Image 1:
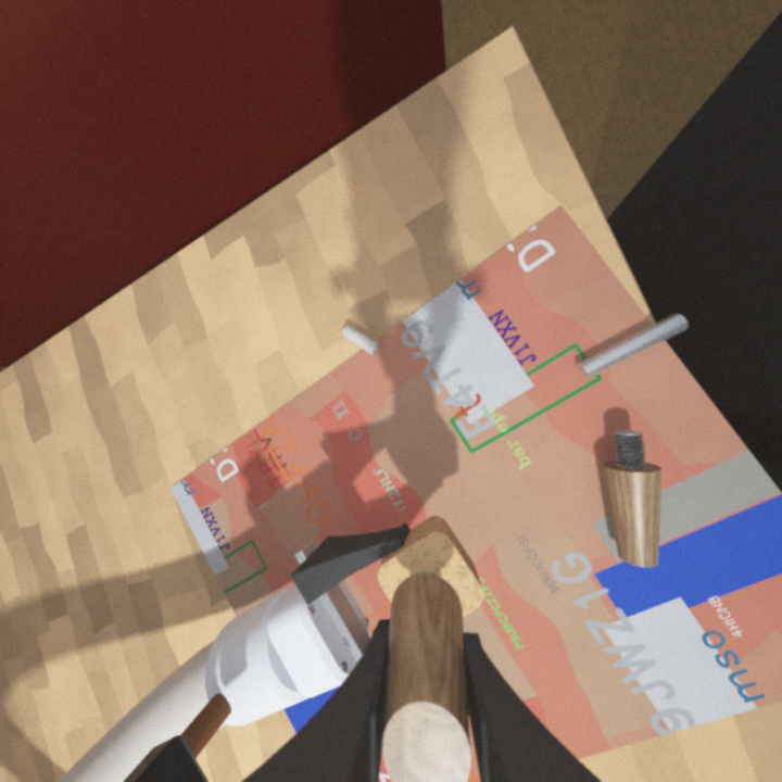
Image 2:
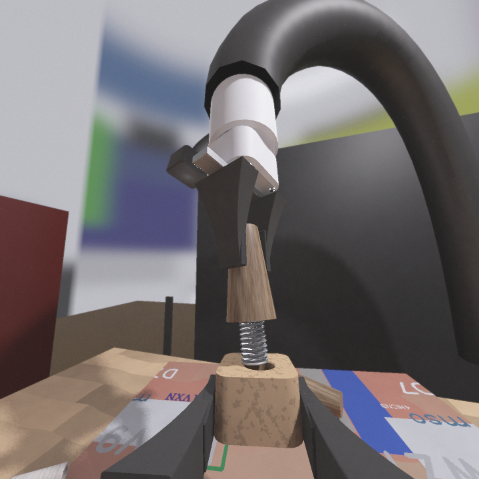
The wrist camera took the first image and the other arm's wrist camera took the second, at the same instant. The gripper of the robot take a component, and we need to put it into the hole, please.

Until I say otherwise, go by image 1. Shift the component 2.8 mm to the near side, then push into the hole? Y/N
No. That move goes the wrong way. Tilt the component's back end 5° to the far side, pivoting on its leading end. Move the component 2.8 mm to the far side. Then slide it straight in.
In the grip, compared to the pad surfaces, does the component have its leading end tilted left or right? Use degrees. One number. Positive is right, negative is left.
1
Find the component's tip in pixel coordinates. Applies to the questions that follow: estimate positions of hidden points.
(426,587)
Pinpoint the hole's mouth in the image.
(426,592)
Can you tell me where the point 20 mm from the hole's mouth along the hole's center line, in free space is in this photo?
(427,618)
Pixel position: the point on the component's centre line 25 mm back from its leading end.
(426,614)
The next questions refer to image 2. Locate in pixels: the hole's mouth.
(259,364)
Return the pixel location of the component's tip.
(255,362)
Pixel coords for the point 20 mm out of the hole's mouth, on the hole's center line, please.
(258,325)
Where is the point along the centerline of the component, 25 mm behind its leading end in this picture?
(251,315)
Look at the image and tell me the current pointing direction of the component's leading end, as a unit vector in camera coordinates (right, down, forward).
[0.07, 0.93, -0.35]
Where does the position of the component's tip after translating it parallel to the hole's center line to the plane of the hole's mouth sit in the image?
(255,363)
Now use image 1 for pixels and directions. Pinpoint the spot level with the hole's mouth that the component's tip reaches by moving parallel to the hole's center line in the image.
(426,586)
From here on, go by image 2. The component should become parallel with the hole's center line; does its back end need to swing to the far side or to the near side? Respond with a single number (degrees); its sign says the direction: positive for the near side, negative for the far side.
3
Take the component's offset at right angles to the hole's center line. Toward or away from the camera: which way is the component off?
Away from the camera
